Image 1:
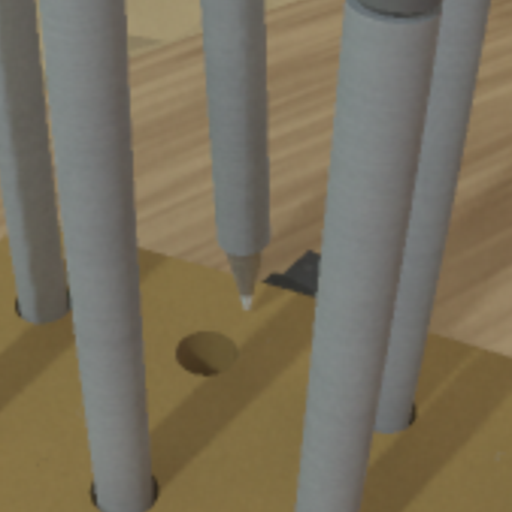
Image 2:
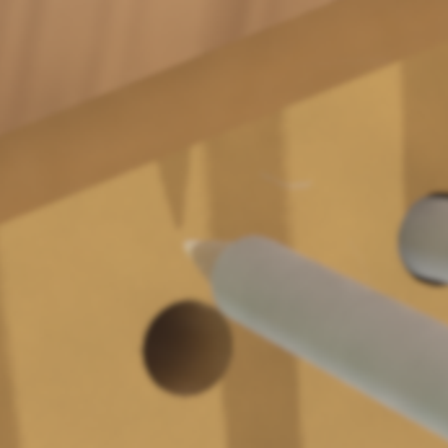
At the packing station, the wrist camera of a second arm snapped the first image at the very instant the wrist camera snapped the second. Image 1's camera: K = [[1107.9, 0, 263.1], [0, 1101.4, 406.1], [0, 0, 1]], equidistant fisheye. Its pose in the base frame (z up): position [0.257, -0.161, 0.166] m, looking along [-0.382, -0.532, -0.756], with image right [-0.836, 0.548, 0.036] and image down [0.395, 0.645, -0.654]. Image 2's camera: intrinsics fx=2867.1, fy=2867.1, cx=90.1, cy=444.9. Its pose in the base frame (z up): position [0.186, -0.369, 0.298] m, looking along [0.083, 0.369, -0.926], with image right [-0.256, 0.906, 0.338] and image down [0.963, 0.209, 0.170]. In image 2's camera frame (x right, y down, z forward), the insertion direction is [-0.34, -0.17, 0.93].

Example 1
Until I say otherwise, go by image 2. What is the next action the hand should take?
Swing the gripped pen's tail end 5° up in the image, pivoting on its leading end. Move the gripped pen 9 mm down in the image and 4 mm away from the camera. Then guide it straight in.
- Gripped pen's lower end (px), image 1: (247, 308)
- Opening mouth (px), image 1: (206, 353)
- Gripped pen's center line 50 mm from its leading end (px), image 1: (234, 43)
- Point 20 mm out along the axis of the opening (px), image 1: (206, 254)
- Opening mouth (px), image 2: (187, 348)
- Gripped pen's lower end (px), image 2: (187, 245)
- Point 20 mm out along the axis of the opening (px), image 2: (269, 378)
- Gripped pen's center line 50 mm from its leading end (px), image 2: (418, 366)
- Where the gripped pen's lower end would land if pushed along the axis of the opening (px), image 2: (180, 243)
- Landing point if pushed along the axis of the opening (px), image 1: (246, 316)
